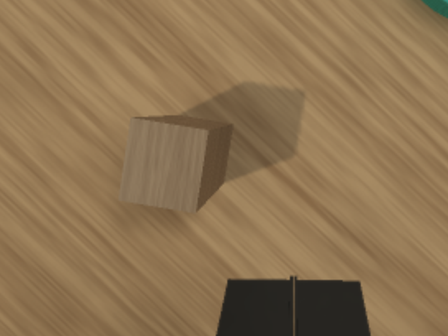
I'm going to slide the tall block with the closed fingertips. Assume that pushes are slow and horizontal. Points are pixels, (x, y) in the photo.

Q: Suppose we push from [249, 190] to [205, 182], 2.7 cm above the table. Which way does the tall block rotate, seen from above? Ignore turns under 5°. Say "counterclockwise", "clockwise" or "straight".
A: clockwise

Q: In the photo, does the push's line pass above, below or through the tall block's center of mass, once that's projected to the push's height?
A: Below it

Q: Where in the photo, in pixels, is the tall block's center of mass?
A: [185, 155]

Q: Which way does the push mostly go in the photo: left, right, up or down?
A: left
